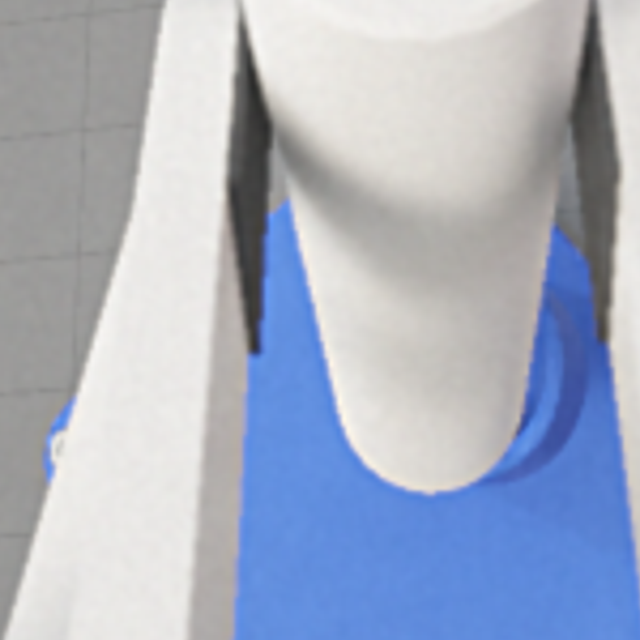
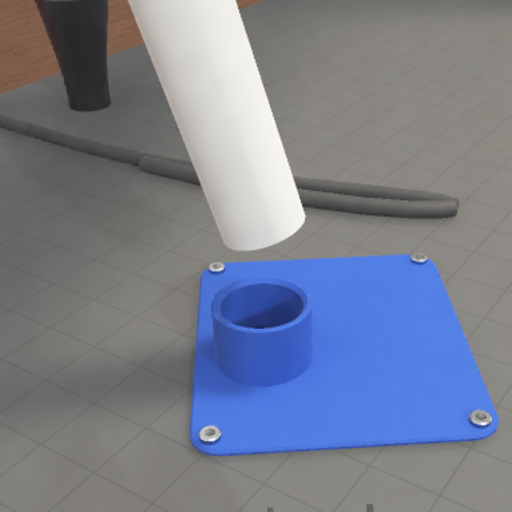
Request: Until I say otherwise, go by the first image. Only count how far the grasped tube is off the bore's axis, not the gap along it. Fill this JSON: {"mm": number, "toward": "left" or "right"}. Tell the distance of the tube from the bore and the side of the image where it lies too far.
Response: {"mm": 1, "toward": "right"}
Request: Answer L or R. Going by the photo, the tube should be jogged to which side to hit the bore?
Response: L
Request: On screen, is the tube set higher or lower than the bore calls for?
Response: lower
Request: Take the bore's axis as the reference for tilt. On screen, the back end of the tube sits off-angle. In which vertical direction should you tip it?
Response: Down
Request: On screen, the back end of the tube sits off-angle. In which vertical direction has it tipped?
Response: Up
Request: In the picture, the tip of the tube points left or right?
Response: left
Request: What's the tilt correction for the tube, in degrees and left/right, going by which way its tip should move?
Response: 13° right
